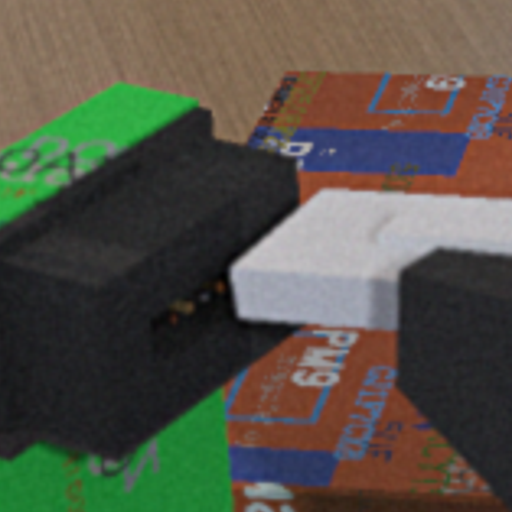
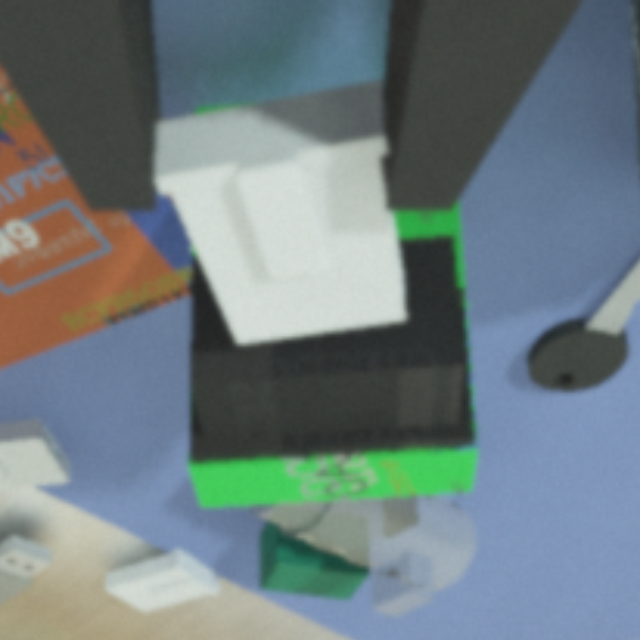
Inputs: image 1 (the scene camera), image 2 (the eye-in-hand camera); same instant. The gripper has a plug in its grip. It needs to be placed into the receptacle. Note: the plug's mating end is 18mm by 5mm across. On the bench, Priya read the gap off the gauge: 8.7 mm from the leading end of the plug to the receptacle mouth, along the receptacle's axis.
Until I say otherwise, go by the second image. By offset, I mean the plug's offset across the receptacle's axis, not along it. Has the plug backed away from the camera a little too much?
No
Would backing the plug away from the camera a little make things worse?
No
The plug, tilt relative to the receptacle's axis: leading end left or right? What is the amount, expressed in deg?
7 deg right
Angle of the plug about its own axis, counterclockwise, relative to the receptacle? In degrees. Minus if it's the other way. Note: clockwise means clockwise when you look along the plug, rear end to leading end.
0
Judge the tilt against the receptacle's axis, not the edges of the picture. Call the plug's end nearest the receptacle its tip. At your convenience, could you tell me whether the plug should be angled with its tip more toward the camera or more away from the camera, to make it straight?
Toward
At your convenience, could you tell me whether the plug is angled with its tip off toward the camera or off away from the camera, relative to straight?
Away
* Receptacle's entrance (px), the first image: (210,306)
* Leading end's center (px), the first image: (279,251)
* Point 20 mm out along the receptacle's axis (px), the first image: (385,352)
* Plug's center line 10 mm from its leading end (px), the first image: (374,258)
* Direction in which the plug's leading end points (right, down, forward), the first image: [-0.87, -0.04, 0.50]
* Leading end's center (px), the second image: (319,312)
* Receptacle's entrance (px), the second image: (323,308)
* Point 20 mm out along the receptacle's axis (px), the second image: (312,170)
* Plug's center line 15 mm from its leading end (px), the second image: (292,220)
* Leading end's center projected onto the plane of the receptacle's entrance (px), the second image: (324,364)
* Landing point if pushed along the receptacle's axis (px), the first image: (204,232)
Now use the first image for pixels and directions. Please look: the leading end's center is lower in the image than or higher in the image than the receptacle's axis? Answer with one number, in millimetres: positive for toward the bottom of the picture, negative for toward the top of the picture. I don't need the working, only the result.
-6.6
